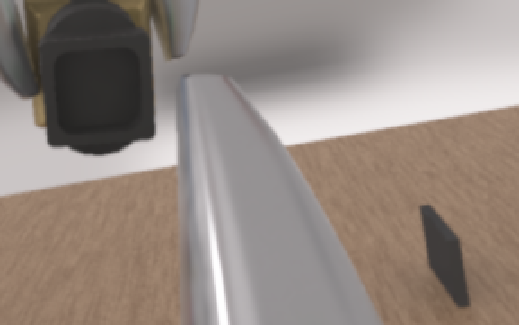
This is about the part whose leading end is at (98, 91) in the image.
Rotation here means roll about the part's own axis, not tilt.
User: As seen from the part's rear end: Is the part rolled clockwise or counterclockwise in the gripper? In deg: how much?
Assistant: counterclockwise, 8°

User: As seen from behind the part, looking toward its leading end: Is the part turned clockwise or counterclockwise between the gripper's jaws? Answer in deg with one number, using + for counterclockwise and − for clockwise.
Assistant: 8

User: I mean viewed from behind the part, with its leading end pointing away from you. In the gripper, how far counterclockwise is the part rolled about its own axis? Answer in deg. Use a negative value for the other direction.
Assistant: 8

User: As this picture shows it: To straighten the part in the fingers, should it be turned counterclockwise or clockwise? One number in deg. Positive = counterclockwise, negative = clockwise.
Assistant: 8
